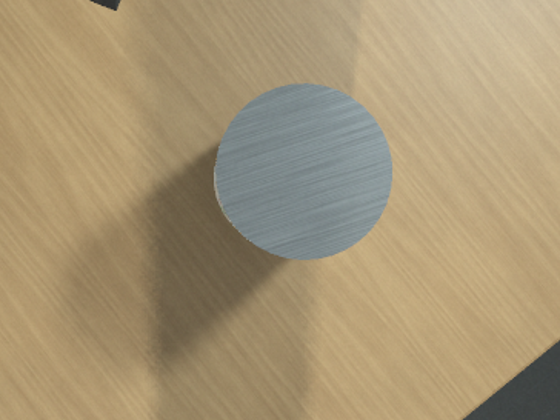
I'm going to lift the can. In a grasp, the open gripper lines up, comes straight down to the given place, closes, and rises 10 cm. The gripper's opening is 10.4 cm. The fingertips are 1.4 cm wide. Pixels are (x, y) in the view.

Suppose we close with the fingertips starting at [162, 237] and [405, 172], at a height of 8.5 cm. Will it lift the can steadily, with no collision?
Yes
